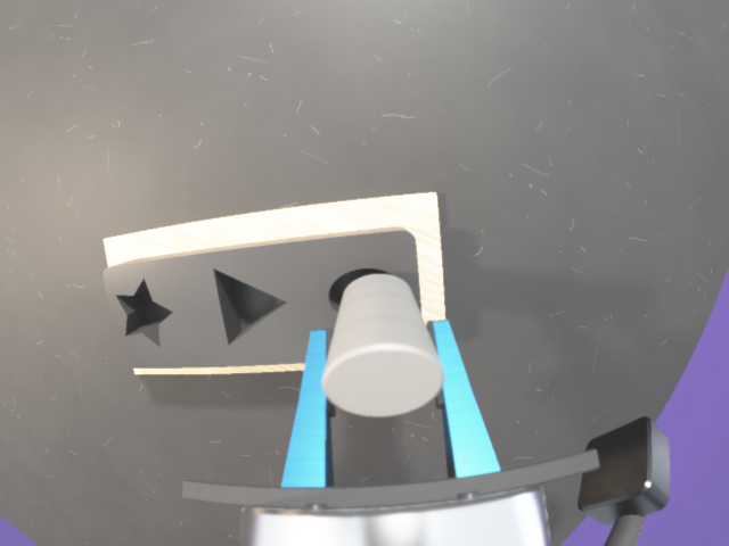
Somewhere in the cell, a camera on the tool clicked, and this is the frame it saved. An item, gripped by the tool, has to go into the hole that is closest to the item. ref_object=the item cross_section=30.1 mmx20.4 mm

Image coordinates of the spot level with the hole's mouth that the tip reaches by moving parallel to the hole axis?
[377, 291]

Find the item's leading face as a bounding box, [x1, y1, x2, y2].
[345, 275, 409, 316]

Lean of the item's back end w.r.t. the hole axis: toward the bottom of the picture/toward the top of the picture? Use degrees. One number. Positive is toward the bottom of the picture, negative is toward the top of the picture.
0.7

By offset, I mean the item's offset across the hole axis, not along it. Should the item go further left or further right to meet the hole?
left

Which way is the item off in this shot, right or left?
It's off to the right.

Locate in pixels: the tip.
[377, 296]

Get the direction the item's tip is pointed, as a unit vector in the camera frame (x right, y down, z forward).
[0.01, -0.21, 0.98]

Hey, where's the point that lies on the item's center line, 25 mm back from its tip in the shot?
[378, 314]

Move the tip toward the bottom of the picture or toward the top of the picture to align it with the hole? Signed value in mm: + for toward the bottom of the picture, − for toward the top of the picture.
1.4

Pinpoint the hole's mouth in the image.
[365, 294]

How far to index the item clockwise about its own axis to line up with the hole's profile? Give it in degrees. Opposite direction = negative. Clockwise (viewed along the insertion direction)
-1.3

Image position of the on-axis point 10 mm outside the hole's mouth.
[365, 300]

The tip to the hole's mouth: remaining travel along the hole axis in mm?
Hard to tell when looking along the axis: roughly 1 to 19 mm. A look from the side would settle it.
